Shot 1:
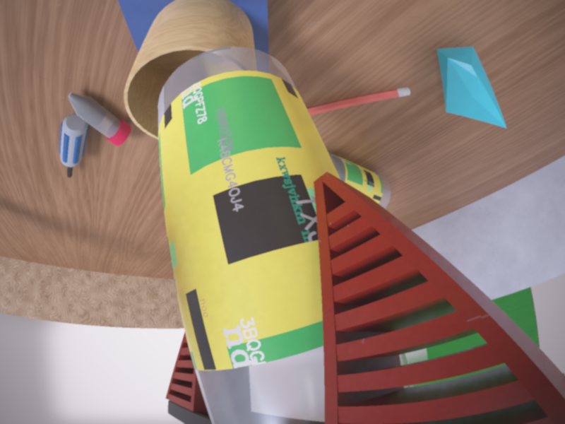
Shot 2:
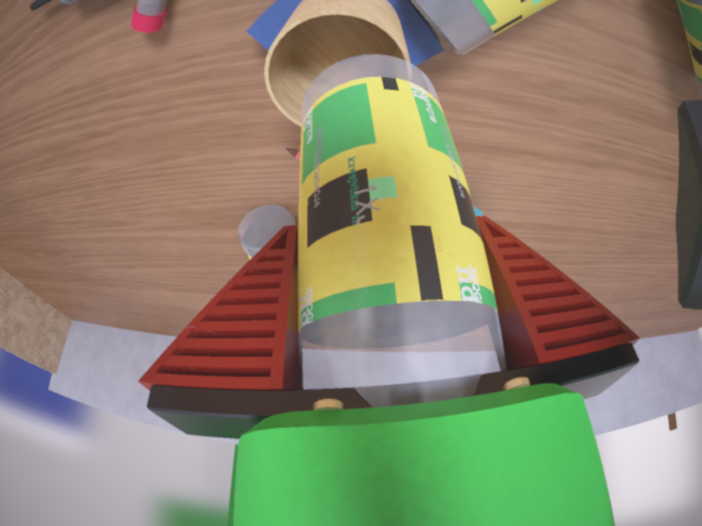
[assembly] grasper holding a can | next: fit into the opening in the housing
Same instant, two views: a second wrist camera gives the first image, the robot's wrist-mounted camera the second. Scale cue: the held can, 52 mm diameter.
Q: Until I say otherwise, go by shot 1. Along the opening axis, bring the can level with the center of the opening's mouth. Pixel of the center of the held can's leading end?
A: [226, 92]
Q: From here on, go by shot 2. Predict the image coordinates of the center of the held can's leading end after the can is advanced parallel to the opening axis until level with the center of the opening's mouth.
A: [369, 100]
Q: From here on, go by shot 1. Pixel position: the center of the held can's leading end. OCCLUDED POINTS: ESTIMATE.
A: [226, 101]
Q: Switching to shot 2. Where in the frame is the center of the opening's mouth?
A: [337, 79]
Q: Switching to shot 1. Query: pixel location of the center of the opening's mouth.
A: [190, 104]
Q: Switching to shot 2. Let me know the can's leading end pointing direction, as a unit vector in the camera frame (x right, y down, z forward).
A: [-0.05, -0.91, 0.41]
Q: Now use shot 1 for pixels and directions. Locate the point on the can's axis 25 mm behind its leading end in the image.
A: [239, 151]
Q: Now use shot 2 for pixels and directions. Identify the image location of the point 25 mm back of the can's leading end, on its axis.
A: [377, 153]
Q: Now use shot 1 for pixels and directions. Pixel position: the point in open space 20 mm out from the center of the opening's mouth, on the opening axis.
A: [186, 141]
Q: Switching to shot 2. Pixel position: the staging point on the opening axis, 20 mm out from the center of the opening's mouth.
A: [333, 104]
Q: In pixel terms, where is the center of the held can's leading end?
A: [369, 107]
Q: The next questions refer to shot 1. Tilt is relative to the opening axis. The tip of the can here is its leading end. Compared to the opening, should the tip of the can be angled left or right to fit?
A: Right.
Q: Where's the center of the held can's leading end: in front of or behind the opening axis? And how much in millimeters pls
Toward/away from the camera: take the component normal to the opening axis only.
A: 8 mm in front
